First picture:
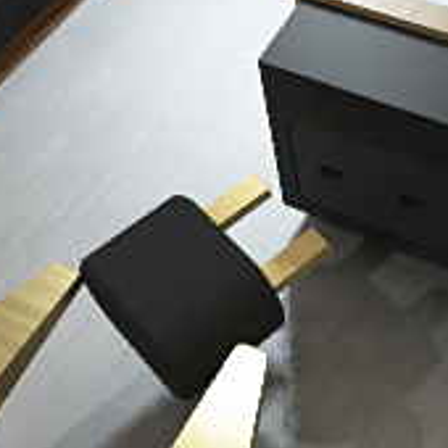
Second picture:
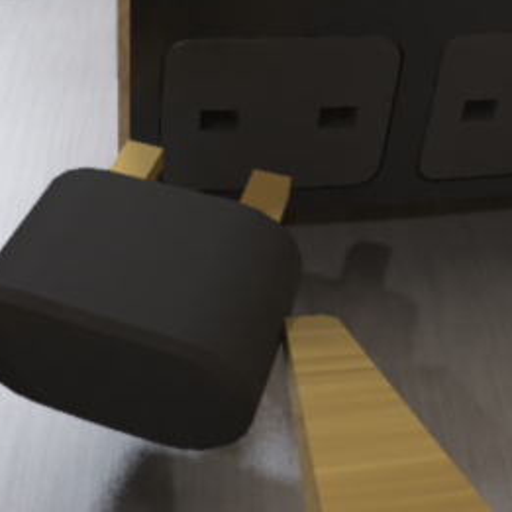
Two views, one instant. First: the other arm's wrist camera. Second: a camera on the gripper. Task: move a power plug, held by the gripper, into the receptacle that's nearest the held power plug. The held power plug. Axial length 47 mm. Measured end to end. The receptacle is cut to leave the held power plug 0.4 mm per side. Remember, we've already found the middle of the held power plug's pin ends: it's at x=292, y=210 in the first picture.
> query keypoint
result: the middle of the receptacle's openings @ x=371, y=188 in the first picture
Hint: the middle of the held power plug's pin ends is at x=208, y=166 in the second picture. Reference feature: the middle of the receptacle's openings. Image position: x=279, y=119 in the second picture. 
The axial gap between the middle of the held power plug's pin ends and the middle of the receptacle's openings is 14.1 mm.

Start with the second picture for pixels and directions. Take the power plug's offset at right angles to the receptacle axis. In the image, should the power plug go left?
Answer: No
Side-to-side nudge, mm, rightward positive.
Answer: 13.6 mm
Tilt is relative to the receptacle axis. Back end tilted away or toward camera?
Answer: toward
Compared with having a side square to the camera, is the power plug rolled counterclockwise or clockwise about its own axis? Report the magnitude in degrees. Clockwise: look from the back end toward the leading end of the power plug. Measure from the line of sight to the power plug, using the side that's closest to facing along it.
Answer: counterclockwise, 17°
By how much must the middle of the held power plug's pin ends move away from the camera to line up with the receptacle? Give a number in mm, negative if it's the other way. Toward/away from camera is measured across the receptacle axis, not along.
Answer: 4.1
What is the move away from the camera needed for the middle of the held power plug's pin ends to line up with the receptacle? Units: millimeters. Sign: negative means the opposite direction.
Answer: 4.1
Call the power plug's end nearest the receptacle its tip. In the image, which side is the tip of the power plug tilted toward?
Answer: Right
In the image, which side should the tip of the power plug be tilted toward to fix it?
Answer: Left
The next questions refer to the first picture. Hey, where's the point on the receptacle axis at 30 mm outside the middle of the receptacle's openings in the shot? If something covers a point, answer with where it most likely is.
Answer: x=314, y=287
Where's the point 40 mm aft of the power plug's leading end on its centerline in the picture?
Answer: x=155, y=313
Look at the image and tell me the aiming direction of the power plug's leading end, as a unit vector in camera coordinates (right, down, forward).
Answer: [0.75, -0.54, 0.39]
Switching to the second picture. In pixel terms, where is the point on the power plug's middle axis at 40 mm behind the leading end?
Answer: x=116, y=341
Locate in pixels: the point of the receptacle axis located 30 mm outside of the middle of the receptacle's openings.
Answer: x=306, y=233
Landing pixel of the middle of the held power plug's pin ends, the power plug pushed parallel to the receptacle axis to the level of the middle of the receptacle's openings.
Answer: x=201, y=116
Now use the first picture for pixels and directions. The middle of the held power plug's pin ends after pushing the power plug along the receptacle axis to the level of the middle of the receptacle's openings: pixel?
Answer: x=319, y=167
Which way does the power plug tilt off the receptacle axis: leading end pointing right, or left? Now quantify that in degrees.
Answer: right, 21°
